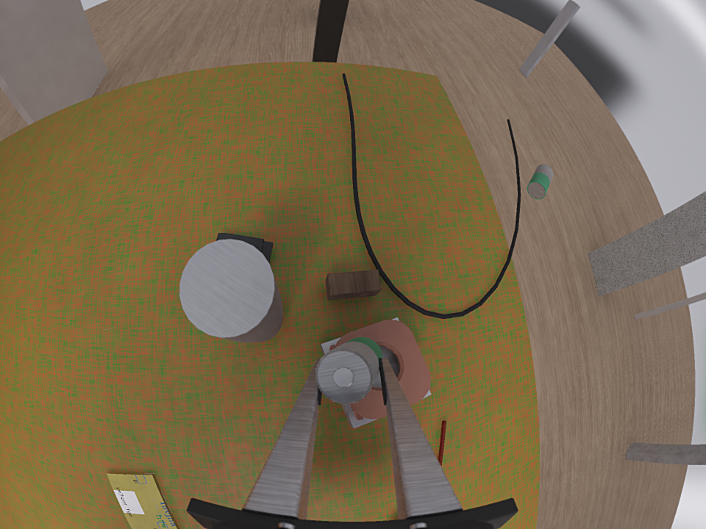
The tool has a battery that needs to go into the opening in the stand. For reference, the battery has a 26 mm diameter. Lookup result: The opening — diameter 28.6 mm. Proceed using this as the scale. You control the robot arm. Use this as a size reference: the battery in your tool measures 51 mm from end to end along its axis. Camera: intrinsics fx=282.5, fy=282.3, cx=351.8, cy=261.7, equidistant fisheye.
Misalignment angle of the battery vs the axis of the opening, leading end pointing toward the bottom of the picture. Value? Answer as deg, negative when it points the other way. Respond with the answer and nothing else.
-18
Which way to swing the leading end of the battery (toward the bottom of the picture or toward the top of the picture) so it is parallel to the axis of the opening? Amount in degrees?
18° down
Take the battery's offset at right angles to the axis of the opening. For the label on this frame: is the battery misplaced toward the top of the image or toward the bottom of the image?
Top
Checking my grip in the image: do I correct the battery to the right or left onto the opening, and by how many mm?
Right, 13.6 mm
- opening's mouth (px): (380, 365)
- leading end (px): (361, 357)
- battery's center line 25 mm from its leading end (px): (354, 365)
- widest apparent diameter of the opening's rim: 43 px
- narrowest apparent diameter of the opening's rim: 42 px
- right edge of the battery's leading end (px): (382, 359)
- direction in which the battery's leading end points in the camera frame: [0.19, 0.16, 0.97]
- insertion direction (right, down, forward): [-0.12, 0.47, 0.88]
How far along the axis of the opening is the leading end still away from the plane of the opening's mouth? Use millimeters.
Can't tell exactly from nearly end-on: probably 0 to 14 mm. A side view would help.
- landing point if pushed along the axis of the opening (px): (359, 360)
